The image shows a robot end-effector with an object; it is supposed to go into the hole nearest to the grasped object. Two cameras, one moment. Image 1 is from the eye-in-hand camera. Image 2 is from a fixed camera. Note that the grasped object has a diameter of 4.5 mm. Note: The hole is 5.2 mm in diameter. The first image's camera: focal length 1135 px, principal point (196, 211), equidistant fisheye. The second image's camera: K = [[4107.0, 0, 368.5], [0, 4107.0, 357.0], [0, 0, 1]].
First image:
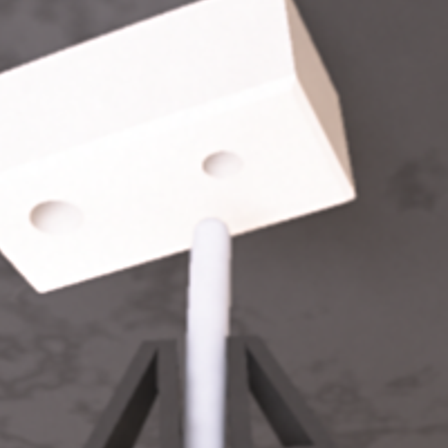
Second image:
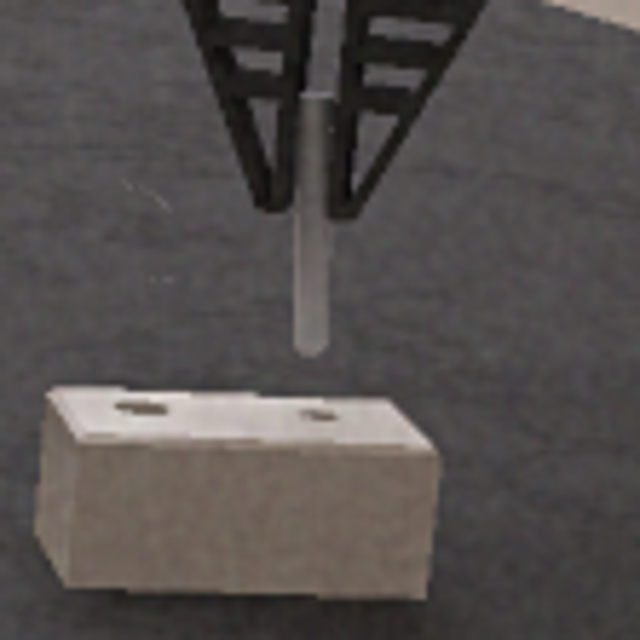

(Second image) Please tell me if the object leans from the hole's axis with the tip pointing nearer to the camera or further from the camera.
Further
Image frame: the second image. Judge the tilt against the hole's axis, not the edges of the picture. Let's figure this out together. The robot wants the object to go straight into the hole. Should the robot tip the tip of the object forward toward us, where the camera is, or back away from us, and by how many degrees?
Forward toward us, 2 degrees.
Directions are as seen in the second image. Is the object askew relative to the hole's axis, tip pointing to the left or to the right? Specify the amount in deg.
Right, 5 deg
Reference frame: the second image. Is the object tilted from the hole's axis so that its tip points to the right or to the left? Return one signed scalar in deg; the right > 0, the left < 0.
5
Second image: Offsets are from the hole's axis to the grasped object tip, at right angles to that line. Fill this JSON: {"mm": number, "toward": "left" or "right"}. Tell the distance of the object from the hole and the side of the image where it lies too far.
{"mm": 1.8, "toward": "left"}
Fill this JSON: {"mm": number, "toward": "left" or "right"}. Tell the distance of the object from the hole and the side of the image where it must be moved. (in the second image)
{"mm": 1.8, "toward": "right"}
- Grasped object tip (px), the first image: (211, 220)
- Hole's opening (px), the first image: (222, 165)
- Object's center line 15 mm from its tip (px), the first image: (208, 328)
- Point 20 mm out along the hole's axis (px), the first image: (232, 298)
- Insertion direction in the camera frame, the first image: [-0.04, -0.76, 0.64]
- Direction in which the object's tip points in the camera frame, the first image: [0.04, -0.79, 0.61]
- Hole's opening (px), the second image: (318, 415)
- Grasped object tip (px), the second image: (310, 356)
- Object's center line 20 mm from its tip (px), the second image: (313, 203)
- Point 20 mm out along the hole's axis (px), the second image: (334, 263)
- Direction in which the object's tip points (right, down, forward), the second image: [-0.02, 0.97, 0.26]
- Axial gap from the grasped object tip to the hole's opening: 7.9 mm
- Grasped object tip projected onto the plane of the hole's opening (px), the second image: (303, 415)
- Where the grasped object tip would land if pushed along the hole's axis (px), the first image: (208, 171)
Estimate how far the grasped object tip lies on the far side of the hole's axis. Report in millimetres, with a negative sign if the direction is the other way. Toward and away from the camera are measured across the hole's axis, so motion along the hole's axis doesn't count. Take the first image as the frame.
1.0
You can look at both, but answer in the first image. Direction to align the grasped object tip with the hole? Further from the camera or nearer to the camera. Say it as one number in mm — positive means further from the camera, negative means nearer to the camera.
-1.0
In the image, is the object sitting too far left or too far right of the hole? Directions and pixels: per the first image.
Left
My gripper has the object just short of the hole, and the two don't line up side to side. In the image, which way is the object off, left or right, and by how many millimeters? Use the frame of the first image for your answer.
Left, 1.7 mm
